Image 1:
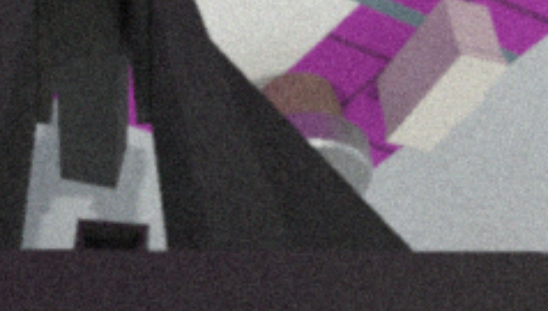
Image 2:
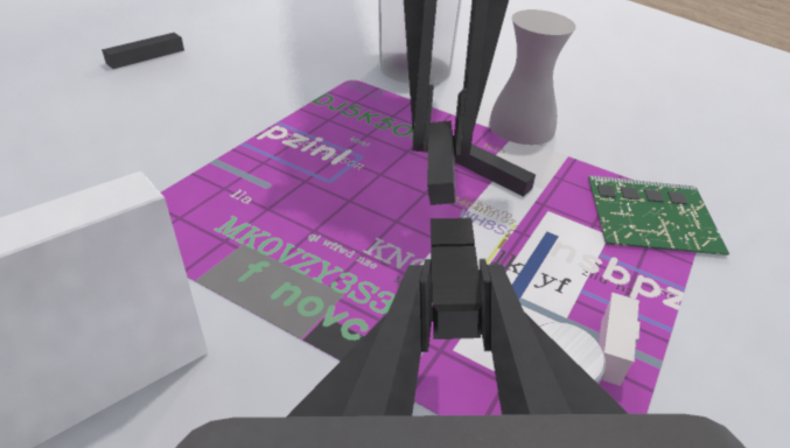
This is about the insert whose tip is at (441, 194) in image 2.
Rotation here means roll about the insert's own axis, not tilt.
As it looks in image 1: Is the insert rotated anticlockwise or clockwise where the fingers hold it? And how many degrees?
13 deg clockwise
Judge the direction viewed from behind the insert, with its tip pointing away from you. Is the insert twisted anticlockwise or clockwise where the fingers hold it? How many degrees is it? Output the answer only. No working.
13 deg clockwise
